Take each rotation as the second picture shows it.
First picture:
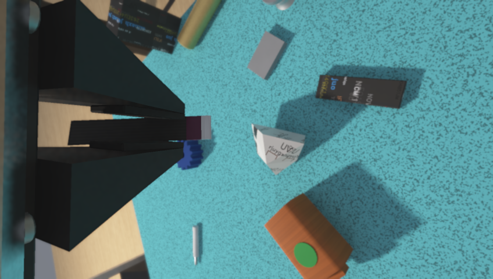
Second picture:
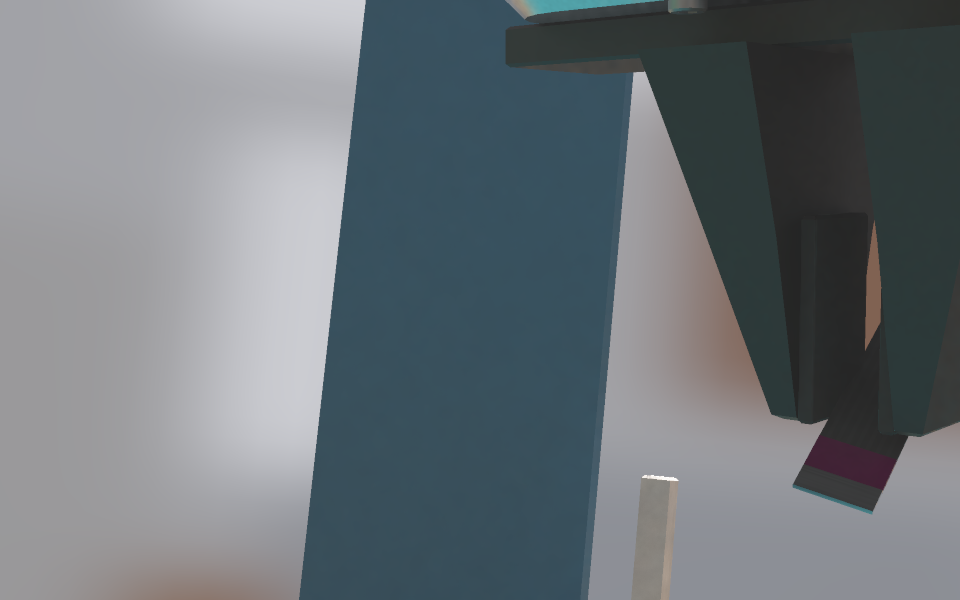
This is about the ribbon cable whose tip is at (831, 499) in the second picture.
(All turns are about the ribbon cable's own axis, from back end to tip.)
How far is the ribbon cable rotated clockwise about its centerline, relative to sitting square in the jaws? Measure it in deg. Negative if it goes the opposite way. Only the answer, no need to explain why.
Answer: 17.8

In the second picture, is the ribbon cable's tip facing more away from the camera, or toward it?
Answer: Toward

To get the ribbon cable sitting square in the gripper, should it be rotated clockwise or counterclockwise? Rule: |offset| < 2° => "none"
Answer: Counterclockwise
